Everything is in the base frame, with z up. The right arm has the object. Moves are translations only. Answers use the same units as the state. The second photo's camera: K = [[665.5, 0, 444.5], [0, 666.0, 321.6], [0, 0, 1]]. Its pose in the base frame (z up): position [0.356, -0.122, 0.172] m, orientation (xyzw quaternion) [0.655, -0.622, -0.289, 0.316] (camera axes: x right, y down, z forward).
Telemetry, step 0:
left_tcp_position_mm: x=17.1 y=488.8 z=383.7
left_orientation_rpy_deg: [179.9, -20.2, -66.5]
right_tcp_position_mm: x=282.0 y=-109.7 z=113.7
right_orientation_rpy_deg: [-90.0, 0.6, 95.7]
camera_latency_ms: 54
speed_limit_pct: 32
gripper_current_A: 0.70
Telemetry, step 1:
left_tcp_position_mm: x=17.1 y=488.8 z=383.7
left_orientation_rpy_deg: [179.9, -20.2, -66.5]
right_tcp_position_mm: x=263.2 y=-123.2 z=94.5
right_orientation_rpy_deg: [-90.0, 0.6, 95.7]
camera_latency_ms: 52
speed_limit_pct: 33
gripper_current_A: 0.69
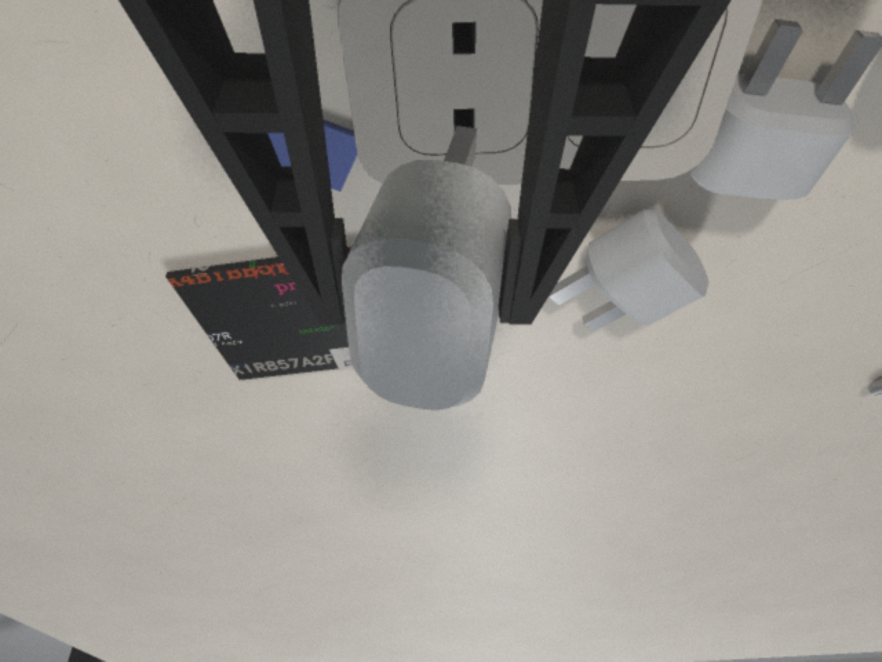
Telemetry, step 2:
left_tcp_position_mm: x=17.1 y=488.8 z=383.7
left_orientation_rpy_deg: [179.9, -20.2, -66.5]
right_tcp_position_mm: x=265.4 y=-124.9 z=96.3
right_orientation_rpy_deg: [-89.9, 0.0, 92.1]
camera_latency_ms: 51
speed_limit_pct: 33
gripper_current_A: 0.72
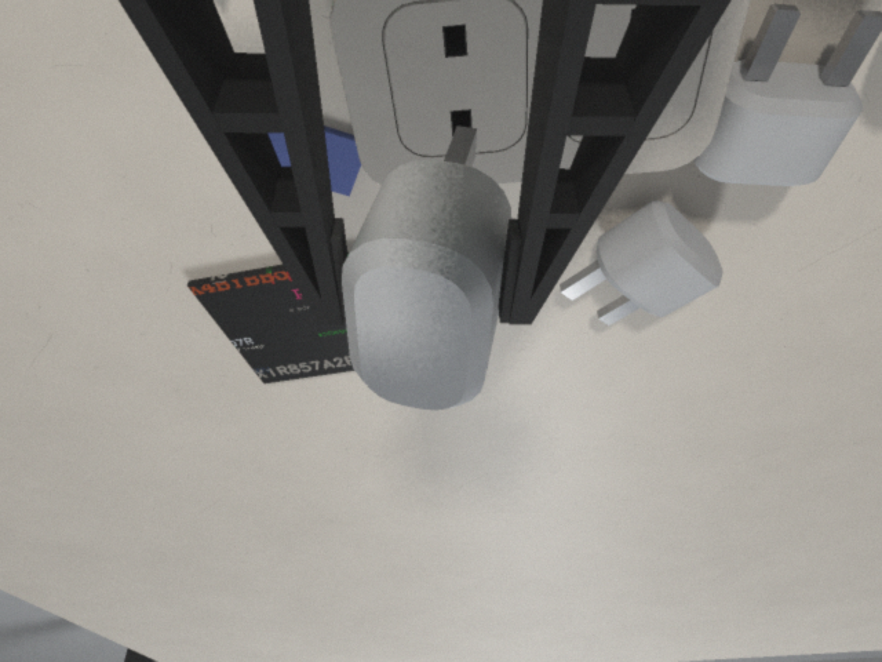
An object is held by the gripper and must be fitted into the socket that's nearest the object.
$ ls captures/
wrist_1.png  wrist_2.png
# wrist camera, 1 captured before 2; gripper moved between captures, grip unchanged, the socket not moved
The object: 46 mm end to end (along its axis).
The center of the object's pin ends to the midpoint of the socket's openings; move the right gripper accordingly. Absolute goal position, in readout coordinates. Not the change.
x=266.4 y=-124.8 z=58.5
